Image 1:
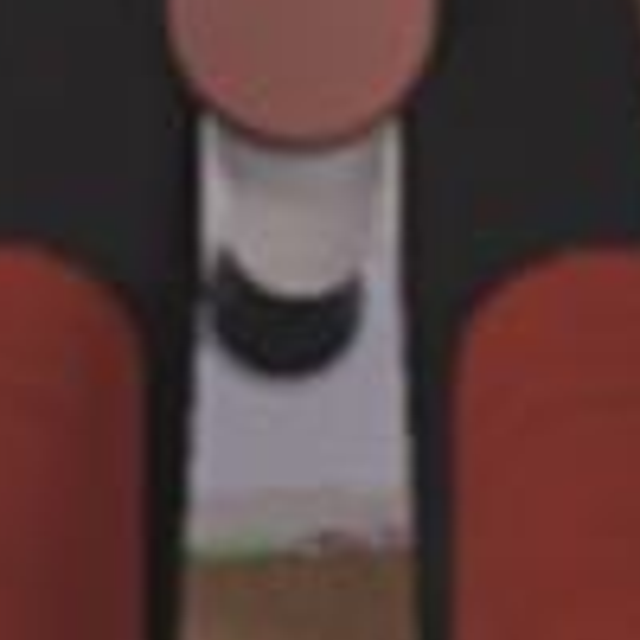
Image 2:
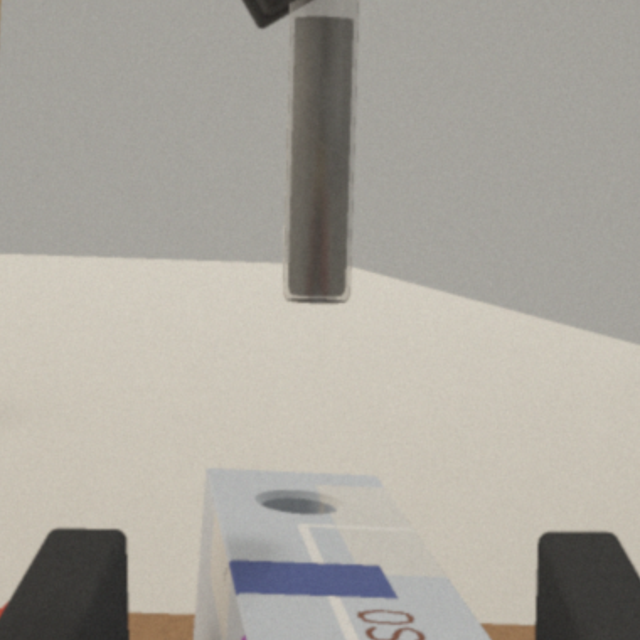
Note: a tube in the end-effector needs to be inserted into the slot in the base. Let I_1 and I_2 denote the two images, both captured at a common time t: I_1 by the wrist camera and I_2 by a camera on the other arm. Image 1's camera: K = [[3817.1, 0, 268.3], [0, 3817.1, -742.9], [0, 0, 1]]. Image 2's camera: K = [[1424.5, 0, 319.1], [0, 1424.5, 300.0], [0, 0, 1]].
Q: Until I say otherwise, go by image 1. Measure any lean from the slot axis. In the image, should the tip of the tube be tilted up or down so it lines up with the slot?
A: down
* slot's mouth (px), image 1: (286, 295)
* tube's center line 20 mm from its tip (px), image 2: (320, 147)
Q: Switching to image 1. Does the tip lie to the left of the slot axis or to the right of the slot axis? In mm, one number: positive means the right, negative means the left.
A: 0.0
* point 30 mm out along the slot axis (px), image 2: (318, 278)
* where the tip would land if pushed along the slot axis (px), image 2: (299, 501)
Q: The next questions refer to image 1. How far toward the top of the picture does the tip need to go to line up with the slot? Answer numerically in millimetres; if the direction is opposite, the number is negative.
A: 0.0
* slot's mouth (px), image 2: (299, 501)
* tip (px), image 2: (316, 300)
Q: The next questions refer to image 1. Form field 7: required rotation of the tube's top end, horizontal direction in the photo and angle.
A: Right, 2°
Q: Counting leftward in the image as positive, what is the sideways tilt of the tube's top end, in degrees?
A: 2°
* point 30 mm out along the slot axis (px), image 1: (302, 207)
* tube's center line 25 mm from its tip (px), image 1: (301, 151)
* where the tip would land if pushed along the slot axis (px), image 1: (286, 295)
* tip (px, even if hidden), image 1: (301, 216)
